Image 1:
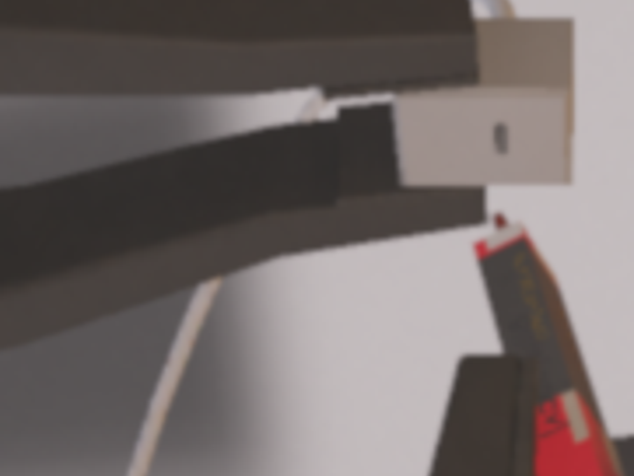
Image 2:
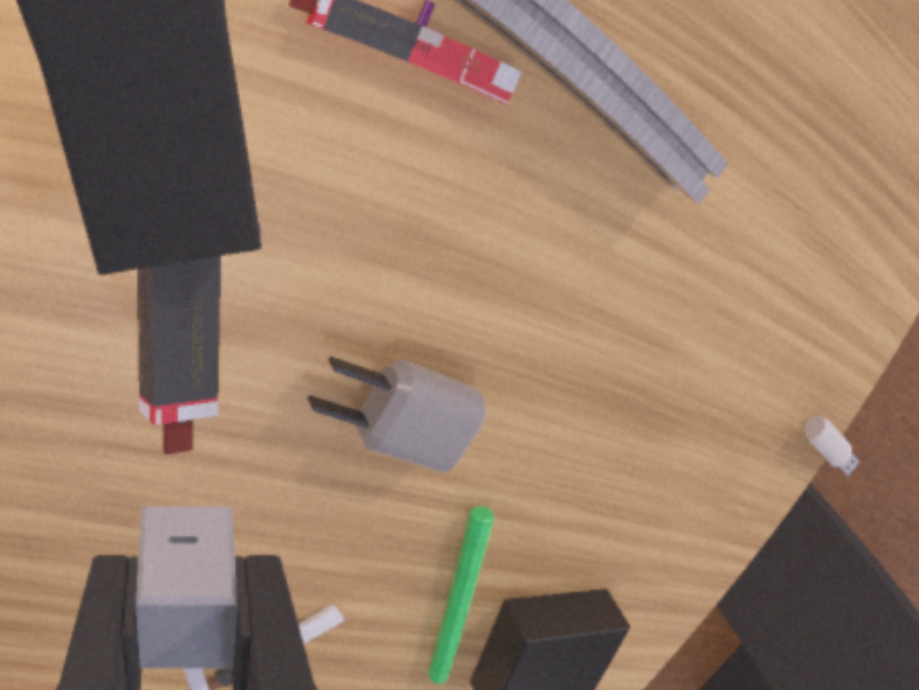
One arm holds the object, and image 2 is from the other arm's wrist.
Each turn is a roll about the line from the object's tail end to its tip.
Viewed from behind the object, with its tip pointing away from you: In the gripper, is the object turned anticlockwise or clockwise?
Anticlockwise
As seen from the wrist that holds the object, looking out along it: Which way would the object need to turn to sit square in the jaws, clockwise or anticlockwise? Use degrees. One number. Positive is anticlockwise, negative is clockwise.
-23
